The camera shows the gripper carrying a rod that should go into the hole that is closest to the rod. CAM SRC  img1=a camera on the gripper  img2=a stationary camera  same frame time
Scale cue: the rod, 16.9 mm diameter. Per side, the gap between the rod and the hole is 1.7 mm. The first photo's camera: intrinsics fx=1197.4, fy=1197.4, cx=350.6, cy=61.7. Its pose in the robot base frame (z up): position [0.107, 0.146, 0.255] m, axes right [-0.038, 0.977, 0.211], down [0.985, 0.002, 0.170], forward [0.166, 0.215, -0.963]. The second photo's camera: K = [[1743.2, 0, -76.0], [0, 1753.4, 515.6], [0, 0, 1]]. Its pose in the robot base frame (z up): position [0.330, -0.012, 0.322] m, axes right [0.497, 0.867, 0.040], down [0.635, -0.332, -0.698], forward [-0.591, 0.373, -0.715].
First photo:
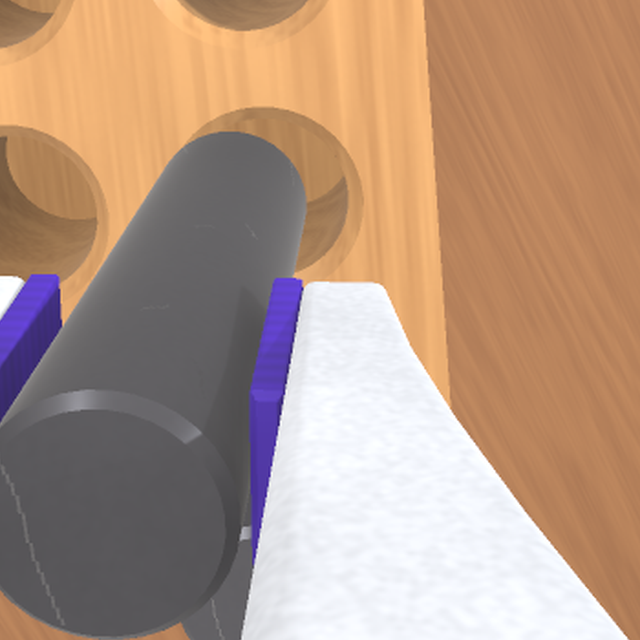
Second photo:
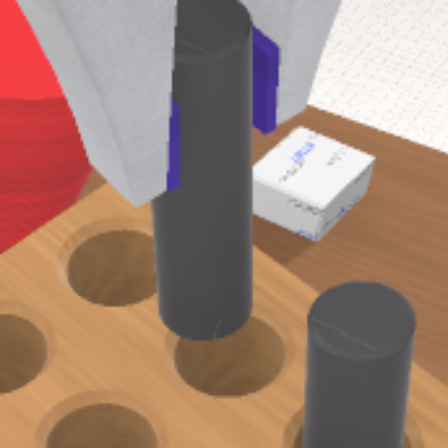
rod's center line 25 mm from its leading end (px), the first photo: (198, 285)
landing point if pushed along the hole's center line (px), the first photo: (242, 177)
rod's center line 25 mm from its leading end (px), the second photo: (201, 207)
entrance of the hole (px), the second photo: (229, 347)
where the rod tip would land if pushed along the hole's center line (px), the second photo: (206, 344)
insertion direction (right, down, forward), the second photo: [0.15, 0.58, 0.80]
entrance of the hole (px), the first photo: (264, 203)

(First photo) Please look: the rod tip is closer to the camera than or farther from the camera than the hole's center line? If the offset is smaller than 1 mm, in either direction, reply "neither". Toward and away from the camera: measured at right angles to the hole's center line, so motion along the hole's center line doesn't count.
closer

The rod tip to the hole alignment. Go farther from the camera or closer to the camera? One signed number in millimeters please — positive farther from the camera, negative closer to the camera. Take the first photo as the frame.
2.2
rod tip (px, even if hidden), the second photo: (205, 308)
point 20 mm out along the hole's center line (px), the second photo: (227, 272)
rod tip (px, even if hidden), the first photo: (232, 201)
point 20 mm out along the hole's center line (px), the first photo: (245, 262)
